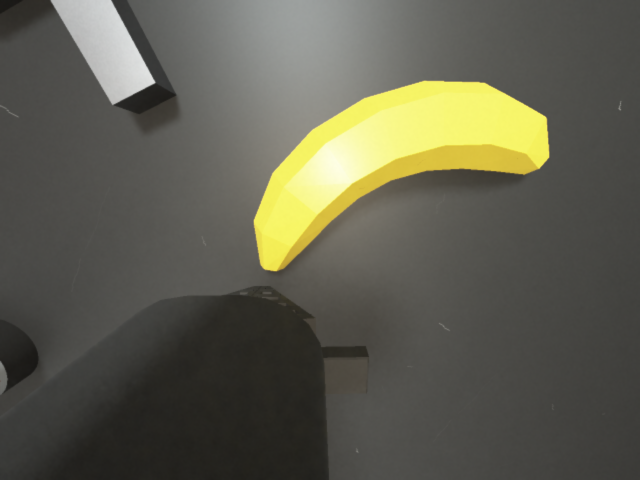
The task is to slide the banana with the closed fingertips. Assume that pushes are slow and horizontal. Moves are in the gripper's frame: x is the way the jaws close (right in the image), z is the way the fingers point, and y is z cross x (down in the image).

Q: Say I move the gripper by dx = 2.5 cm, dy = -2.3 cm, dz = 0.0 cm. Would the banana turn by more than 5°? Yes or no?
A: No

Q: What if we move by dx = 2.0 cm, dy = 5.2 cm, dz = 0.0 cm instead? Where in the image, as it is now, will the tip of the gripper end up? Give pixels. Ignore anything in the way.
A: (302, 377)

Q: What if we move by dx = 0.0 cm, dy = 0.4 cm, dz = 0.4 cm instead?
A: (264, 300)

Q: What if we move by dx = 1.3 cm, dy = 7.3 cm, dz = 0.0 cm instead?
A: (292, 406)
